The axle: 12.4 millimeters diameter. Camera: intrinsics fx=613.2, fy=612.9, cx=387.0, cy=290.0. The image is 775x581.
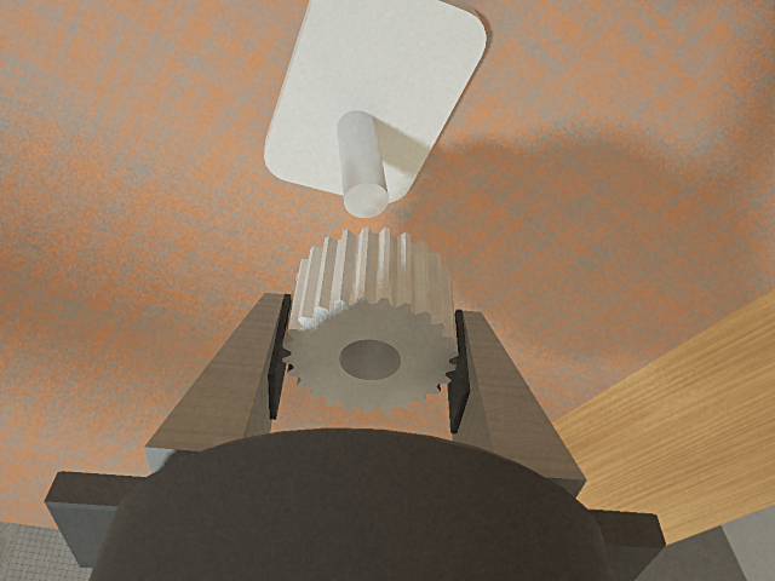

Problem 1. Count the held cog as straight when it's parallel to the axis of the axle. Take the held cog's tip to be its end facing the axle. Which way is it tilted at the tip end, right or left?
right
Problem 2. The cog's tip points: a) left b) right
b
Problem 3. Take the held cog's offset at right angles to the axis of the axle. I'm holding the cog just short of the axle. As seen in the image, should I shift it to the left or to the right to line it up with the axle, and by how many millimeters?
To the right, 1.1 mm
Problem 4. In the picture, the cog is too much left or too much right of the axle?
Too much left
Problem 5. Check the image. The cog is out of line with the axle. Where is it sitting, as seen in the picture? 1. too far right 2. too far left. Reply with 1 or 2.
2
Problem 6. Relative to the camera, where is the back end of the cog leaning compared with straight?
Toward the camera
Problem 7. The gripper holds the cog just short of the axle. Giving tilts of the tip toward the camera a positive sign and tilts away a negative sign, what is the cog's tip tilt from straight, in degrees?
-6.2°
